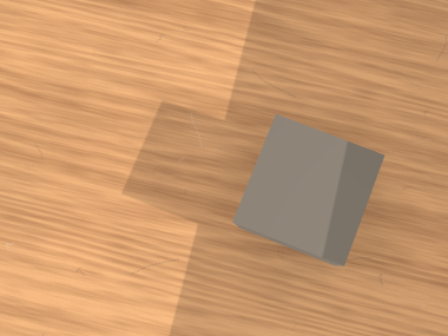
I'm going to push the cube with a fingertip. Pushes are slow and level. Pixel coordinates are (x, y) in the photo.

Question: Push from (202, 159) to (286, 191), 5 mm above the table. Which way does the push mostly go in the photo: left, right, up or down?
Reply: right

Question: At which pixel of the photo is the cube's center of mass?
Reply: (307, 194)

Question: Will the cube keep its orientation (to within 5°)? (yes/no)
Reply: yes
